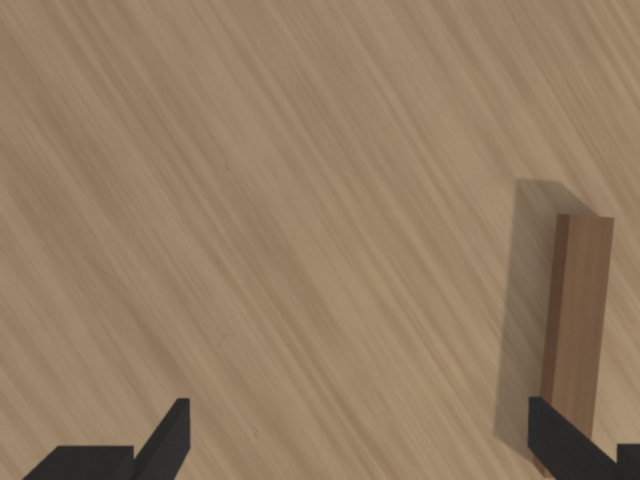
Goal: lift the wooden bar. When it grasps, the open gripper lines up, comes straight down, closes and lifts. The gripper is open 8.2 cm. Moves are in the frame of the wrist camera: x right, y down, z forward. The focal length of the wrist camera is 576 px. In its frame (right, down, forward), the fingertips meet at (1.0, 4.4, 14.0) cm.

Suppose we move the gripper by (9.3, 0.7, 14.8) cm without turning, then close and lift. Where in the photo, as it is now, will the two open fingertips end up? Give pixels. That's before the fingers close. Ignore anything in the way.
(443, 343) and (606, 343)

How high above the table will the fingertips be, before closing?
0.5 cm

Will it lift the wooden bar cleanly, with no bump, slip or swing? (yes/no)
yes

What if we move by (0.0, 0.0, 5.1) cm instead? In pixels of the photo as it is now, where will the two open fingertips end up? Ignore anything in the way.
(225, 373) and (471, 373)

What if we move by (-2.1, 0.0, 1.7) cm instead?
(128, 402) and (427, 401)

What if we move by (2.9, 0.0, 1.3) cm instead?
(311, 407) and (619, 406)
